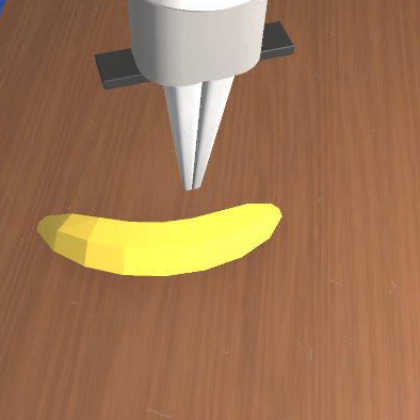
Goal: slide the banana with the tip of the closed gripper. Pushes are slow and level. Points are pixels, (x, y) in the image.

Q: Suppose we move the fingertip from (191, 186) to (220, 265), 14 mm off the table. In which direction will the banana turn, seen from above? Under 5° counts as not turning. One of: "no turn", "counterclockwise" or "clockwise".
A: clockwise

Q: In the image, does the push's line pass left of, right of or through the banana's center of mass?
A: Right of it

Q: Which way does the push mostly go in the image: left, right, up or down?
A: down
